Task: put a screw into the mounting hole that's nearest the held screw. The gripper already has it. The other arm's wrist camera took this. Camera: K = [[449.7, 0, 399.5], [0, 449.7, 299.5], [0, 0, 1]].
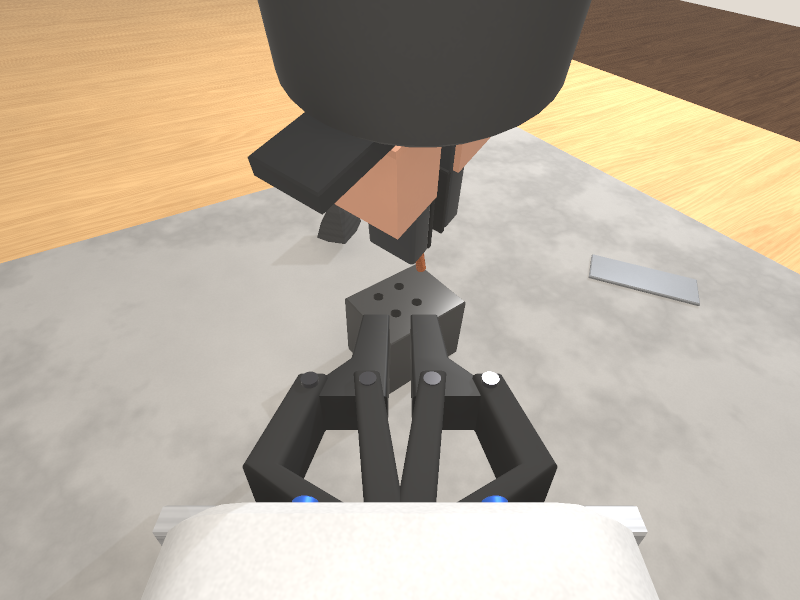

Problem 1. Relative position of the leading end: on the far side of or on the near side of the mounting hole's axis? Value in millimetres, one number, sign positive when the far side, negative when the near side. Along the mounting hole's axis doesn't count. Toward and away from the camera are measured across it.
-2.9
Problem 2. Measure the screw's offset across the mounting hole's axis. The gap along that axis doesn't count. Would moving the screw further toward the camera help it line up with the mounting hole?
No
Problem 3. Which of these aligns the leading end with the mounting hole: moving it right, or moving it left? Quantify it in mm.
0.6 mm left
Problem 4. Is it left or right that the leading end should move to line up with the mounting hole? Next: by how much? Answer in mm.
0.6 mm left
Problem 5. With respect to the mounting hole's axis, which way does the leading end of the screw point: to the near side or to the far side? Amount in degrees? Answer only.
10 degrees to the far side
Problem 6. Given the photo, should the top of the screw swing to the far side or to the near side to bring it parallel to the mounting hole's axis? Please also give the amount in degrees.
10 degrees to the far side
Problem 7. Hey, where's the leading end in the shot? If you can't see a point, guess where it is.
(421, 268)
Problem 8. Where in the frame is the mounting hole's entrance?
(416, 302)
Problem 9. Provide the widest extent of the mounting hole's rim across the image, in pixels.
11
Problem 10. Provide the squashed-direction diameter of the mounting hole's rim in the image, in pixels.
8
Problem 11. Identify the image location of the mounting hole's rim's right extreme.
(422, 302)
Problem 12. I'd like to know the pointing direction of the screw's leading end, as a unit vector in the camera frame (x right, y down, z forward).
[0.13, 0.58, 0.80]
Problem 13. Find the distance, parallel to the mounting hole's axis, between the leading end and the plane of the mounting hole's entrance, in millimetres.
21.8 mm
